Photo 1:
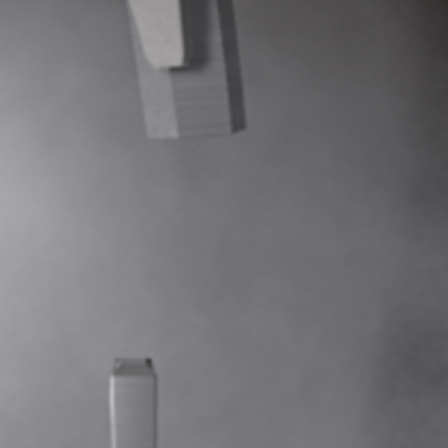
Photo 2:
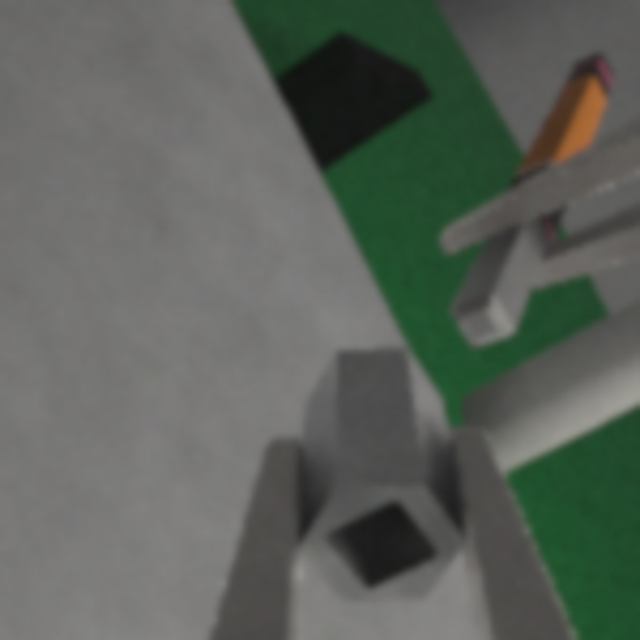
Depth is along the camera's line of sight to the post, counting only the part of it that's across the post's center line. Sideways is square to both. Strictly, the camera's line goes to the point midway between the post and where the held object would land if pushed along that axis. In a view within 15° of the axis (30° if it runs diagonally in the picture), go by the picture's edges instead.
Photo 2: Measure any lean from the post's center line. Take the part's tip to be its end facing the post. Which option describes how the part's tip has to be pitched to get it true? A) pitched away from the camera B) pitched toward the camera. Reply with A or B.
B

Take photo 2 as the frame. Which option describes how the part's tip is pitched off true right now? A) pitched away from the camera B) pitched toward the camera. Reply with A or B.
A

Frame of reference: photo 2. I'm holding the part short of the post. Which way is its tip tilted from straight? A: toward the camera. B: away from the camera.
B

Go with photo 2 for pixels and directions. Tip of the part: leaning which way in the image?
Left

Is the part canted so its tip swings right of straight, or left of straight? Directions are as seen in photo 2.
Left

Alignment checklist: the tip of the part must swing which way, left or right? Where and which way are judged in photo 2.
right

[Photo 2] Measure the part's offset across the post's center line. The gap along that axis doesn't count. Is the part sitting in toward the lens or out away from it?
in

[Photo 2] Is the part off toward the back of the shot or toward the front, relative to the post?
Toward the front

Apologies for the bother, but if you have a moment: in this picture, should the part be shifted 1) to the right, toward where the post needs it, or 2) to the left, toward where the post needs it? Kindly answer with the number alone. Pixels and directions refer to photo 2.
1

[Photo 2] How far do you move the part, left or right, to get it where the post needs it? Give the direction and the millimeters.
6.6 mm right

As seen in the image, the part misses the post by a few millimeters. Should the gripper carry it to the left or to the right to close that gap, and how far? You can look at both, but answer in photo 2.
To the right, 6.6 mm
